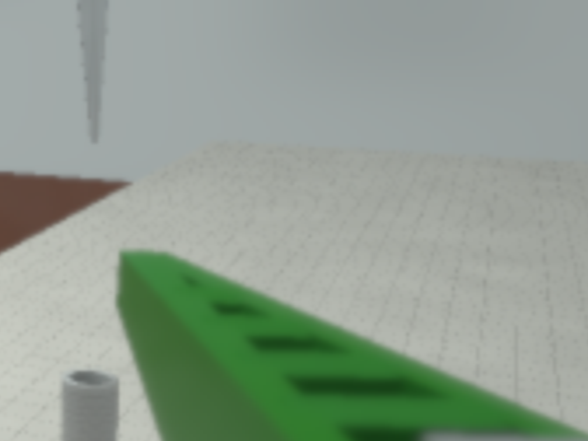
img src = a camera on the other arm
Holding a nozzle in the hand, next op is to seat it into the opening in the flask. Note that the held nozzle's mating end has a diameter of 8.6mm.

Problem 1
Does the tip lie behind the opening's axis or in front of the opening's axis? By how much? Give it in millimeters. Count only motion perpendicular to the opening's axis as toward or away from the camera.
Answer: Can't tell exactly from this view: probably between 4.0 mm in front and 7.0 mm behind. I'd look again from closer, or from another side.
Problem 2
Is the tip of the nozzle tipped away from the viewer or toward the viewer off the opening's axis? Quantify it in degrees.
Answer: Toward, 2.1°
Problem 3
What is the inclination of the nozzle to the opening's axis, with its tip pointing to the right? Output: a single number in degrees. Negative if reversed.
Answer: 1.0
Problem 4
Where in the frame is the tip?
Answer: (94, 143)
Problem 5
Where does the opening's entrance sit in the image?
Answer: (89, 377)
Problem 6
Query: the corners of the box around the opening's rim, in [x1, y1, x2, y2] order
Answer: [69, 371, 109, 384]
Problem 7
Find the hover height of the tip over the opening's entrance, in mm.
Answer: 56.0 mm
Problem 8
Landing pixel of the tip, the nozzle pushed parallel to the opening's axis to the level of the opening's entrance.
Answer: (93, 375)
